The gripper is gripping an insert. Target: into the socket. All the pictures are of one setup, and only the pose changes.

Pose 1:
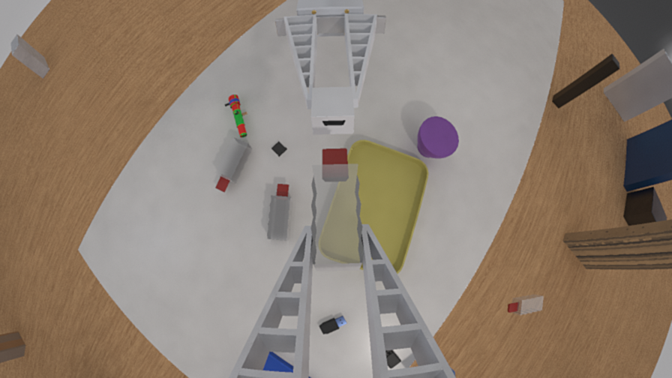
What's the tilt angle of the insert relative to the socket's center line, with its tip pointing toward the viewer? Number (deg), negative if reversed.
0
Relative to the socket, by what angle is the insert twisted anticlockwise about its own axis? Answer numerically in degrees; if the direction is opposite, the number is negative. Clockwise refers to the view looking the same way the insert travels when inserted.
0
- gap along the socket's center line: 23 mm

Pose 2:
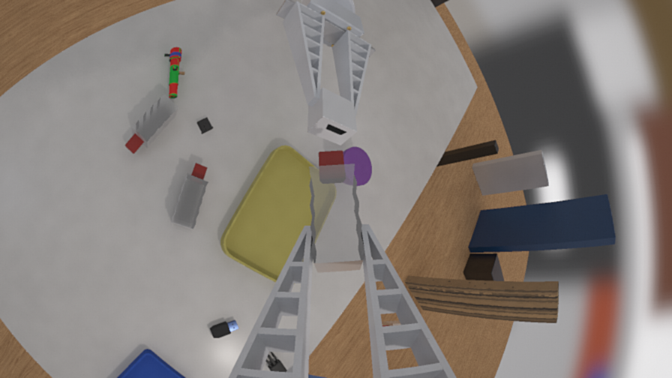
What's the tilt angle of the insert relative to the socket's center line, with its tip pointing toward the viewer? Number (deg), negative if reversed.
-2
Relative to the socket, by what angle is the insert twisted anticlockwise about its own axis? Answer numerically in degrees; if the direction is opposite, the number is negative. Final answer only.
+37
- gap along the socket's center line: 21 mm

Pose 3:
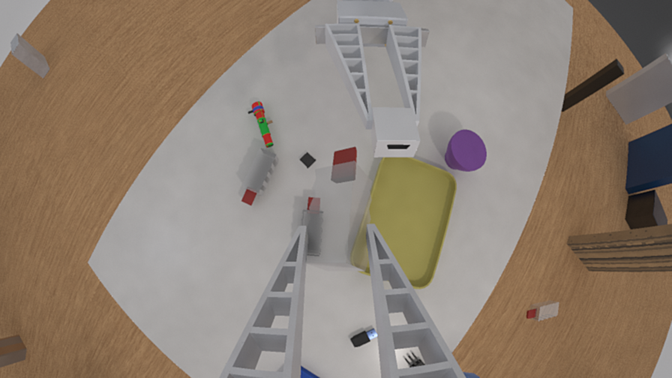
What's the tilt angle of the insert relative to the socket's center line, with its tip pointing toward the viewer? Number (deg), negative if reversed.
-1
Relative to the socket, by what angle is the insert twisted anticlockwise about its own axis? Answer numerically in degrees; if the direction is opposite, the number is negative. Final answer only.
+29
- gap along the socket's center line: 4 mm

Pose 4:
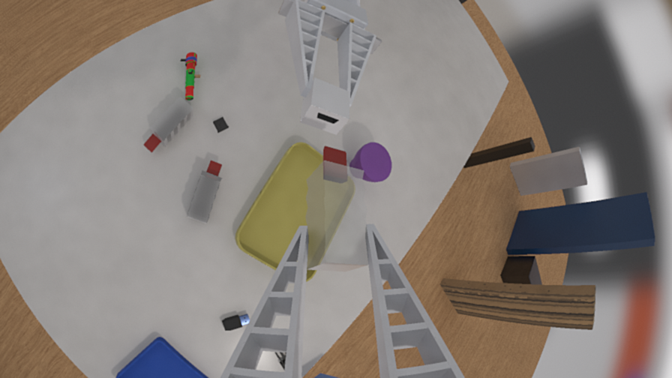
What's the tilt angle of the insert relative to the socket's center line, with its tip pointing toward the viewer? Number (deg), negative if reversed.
+2
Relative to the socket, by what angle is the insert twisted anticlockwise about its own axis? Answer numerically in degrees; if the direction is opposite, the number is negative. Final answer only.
0
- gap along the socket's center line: 26 mm

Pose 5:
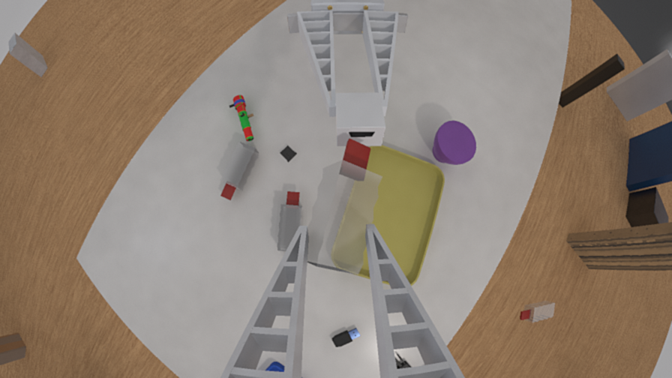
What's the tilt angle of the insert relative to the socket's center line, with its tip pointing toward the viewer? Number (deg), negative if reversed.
+10
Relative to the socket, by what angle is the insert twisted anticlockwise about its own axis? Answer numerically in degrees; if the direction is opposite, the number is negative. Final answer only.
-29
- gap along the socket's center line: 7 mm

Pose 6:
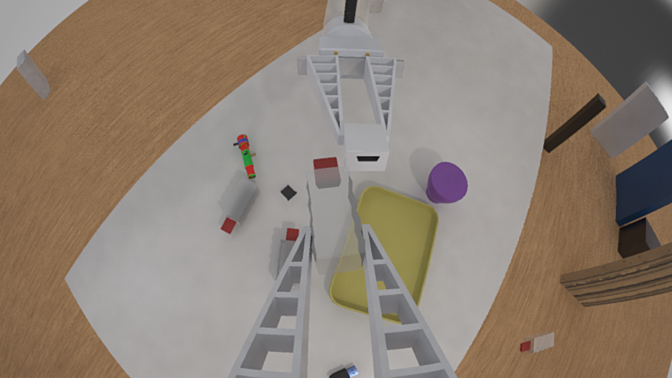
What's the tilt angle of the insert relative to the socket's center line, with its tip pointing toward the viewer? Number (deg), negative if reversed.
+1
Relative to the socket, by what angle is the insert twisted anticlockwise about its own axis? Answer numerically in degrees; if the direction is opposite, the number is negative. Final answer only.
+3
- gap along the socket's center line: 1 mm

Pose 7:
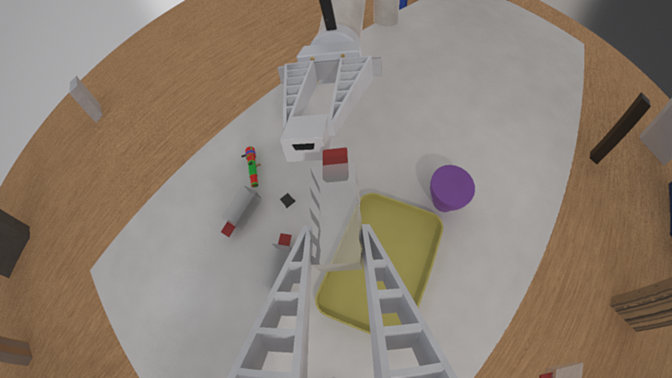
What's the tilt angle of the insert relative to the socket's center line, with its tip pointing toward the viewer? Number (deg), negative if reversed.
+15
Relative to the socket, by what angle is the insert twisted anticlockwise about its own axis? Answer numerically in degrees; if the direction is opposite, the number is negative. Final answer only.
+1
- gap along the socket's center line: 6 mm

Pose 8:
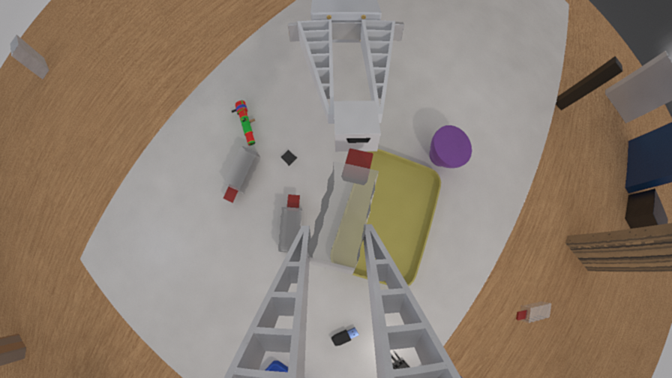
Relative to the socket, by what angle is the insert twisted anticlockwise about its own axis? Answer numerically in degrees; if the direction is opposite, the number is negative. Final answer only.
0
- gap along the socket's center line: 9 mm
